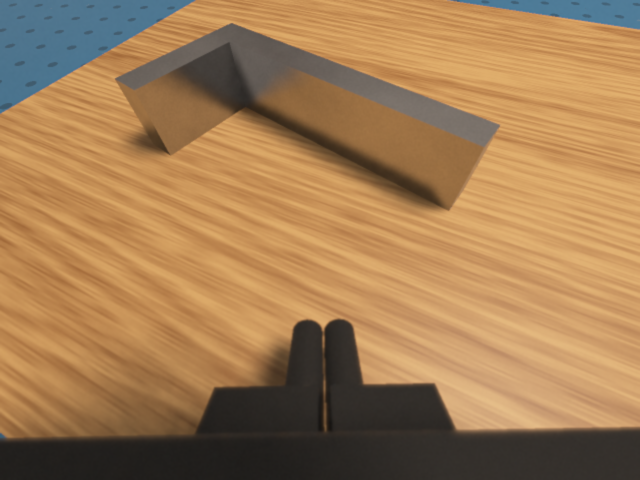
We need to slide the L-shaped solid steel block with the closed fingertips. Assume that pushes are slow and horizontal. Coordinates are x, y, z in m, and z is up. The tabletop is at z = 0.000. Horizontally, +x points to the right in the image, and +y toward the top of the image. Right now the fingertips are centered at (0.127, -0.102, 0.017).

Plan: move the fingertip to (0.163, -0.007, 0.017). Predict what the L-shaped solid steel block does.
It slides, and turns counterclockwise by about 15° (seen from above).

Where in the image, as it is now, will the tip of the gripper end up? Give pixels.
(401, 119)

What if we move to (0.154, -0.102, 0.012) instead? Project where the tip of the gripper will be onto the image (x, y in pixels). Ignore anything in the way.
(416, 338)

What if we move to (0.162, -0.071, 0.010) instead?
(421, 251)

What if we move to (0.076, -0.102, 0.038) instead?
(94, 308)

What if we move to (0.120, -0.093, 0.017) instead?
(298, 303)

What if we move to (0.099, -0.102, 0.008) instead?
(233, 342)

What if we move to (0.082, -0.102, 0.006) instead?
(179, 344)
